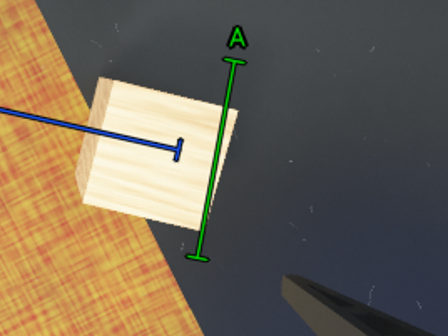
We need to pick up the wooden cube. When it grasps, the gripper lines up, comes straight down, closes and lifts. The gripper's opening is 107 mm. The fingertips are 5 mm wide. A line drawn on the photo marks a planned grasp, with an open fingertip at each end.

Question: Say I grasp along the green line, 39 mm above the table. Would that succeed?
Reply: No.
